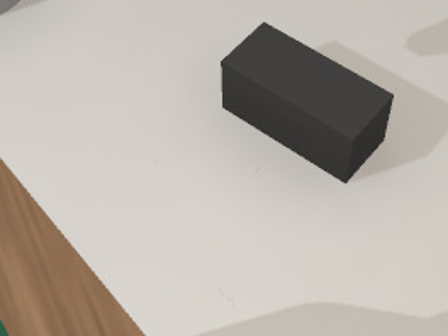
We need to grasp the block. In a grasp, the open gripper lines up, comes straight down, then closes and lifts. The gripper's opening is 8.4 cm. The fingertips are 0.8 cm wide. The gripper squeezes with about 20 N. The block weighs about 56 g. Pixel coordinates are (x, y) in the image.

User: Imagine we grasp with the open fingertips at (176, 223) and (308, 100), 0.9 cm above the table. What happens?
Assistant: A finger hits the block on the way in.
